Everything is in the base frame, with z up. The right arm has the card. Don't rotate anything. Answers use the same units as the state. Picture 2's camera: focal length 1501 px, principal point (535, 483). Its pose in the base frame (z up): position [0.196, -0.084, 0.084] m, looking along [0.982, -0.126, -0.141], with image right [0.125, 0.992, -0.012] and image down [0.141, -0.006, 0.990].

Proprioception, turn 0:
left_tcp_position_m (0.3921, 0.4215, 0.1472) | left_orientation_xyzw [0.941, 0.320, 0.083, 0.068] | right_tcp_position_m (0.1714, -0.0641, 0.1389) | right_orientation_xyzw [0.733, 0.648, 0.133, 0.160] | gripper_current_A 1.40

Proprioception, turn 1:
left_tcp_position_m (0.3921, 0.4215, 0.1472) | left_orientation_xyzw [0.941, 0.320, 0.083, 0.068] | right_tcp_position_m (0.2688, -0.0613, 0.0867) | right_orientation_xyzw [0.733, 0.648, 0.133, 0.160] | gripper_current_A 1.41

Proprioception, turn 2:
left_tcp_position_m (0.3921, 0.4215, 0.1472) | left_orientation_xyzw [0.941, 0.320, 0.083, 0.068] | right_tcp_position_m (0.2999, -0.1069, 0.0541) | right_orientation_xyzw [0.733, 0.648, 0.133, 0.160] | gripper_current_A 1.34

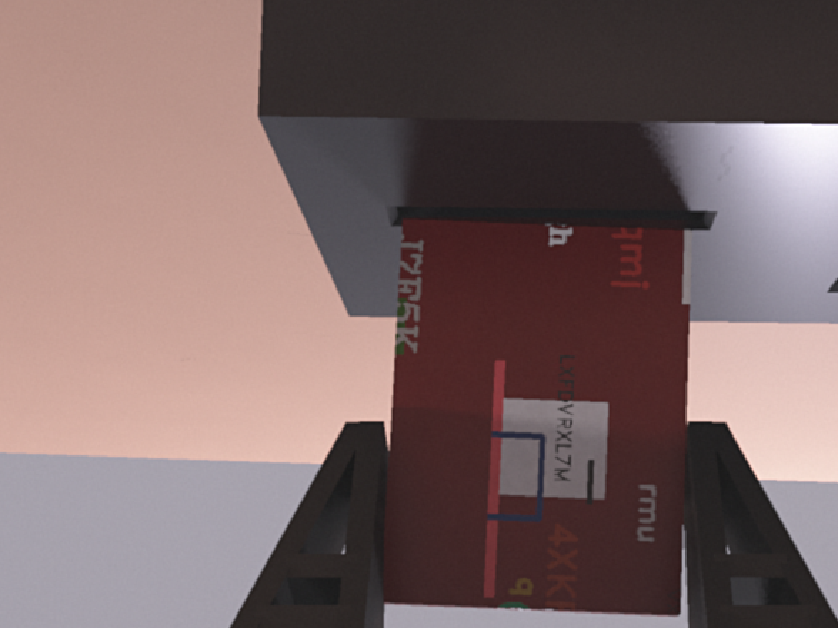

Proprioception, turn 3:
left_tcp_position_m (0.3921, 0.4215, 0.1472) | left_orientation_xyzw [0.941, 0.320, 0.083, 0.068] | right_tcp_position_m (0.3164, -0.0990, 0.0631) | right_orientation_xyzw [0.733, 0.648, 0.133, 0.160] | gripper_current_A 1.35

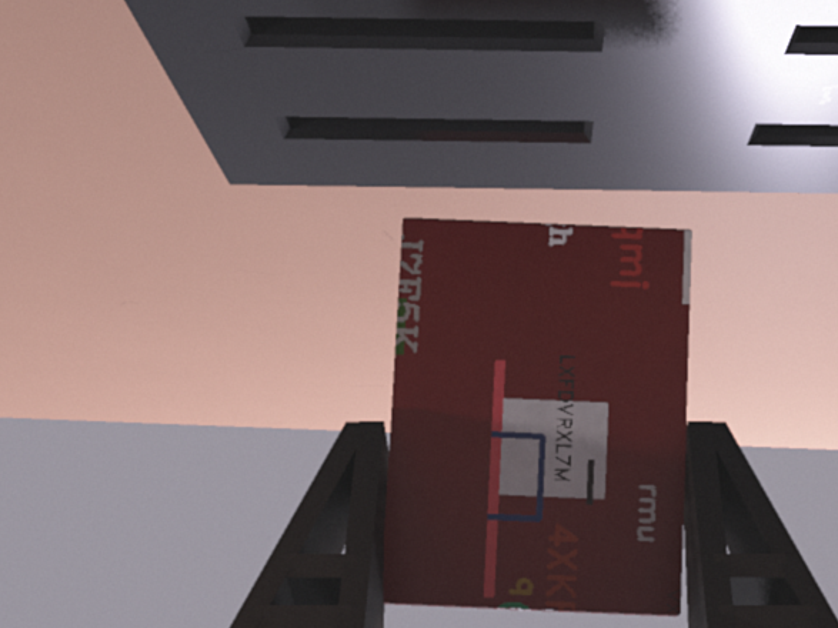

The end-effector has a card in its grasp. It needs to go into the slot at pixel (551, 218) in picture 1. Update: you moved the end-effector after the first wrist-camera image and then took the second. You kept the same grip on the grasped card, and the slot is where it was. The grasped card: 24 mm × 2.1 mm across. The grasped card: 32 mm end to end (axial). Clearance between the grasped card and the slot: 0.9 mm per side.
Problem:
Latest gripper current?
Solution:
1.35 A
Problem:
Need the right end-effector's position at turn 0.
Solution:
(0.1714, -0.0641, 0.1389)
